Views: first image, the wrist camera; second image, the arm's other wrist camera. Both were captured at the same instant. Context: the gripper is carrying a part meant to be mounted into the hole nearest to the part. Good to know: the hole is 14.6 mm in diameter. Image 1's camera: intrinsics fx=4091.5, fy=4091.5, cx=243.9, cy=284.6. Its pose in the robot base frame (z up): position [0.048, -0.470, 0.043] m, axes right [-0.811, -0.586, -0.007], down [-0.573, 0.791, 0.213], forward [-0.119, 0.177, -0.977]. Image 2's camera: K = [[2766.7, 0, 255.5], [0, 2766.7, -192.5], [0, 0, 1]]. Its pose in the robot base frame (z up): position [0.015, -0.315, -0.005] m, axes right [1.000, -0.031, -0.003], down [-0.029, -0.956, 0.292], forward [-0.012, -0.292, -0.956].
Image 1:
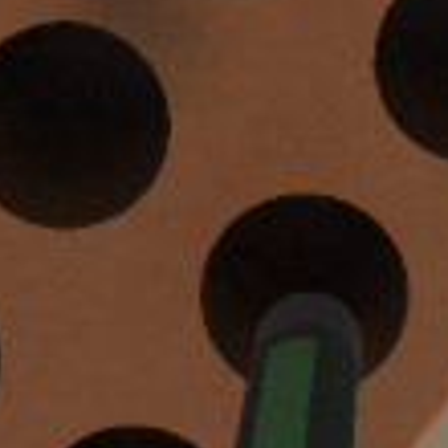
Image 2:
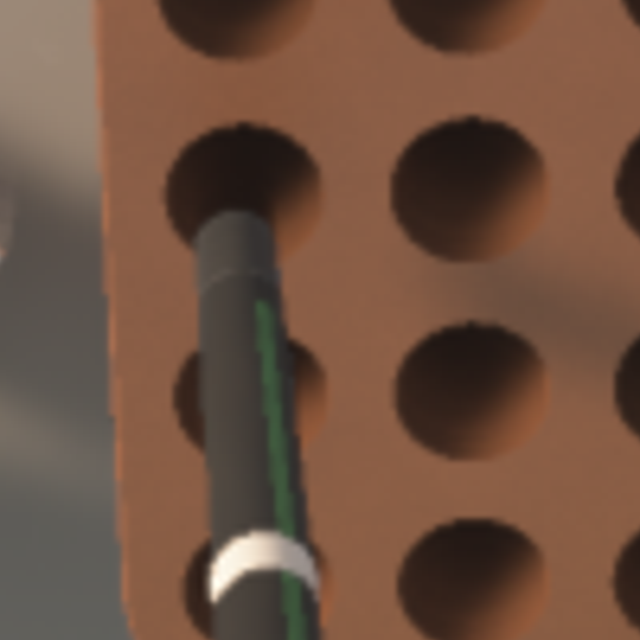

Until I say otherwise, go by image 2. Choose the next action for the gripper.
Tilt the part's rear end 2.8 deg left, pivoting on its leading end. Then guide it straight in.

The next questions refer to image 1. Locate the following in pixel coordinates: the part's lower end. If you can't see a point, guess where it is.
x=309, y=342

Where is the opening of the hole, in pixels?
x=304, y=295

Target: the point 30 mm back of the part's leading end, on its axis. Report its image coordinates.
x=297, y=437

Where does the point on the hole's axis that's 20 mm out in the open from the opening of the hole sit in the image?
x=306, y=362

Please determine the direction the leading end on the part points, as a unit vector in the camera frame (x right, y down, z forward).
[0.04, -0.18, 0.98]

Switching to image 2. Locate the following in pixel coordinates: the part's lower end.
x=235, y=243

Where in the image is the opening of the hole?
x=244, y=196

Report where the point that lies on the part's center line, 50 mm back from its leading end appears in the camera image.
x=262, y=565

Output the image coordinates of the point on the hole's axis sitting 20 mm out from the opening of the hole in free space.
x=242, y=298

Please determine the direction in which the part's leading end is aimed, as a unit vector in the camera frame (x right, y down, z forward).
[-0.05, -0.30, 0.95]

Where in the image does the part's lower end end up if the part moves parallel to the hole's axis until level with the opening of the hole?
x=236, y=191

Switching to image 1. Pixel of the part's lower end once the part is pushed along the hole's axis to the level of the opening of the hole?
x=308, y=307

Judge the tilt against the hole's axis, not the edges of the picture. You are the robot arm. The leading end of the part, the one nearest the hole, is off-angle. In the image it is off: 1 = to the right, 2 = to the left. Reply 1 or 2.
1

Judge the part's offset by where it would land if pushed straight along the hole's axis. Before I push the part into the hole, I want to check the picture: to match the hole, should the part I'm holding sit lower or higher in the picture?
higher

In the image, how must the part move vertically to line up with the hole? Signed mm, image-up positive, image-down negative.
+0.8 mm
